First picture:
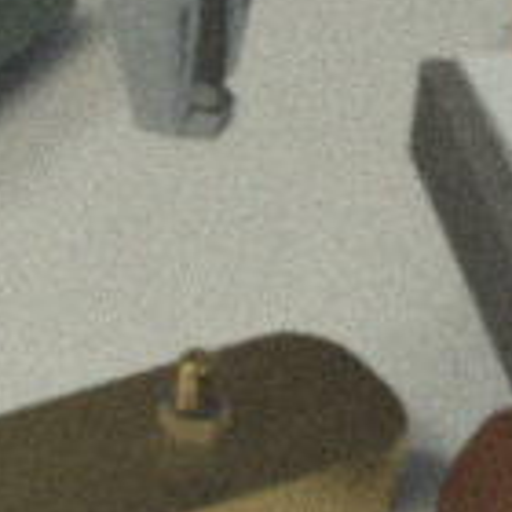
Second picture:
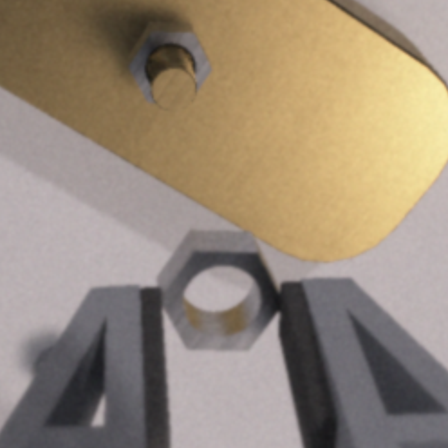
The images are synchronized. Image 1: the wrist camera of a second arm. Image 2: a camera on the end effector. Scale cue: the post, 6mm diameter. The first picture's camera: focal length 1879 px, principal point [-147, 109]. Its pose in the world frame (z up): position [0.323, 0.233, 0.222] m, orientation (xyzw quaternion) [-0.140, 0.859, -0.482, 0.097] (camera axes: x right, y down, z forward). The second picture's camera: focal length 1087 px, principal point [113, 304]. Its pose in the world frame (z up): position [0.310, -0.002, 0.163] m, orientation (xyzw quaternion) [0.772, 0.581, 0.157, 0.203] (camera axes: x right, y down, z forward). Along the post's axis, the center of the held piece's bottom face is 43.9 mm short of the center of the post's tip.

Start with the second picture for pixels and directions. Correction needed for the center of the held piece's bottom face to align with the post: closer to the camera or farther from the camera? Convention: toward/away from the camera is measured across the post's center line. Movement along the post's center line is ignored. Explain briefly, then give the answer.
The second picture: leading end at [216, 278], post at [173, 90]
The first picture: leading end at [193, 122], post at [198, 358]
Let g be the gap along the axis, d the offset away from the second picture's camera, and s the offset to the right in the second picture
s ≈ 1.0 mm
In the second picture it looks 17.4 mm out along the axis: 0.32 g + 0.95 d - 0.01 s = 17.4
In the first picture it looks 34.3 mm out along the axis: 0.79 g + 0.13 d - 0.6 s = 34.3
Solving: g = 43.6 mm, d = 3.6 mm
Answer: Closer
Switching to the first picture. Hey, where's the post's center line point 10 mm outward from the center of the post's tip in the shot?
[202, 307]
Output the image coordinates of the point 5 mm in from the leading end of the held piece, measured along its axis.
[198, 94]
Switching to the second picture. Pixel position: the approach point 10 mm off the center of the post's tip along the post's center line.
[178, 117]
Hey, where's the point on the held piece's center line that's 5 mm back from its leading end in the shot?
[221, 301]
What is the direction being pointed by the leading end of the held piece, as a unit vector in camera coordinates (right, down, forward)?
[-0.01, -0.44, 0.90]
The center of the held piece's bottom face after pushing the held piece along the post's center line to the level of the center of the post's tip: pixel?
[185, 113]
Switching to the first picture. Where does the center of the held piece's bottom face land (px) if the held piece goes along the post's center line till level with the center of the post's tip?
[176, 356]
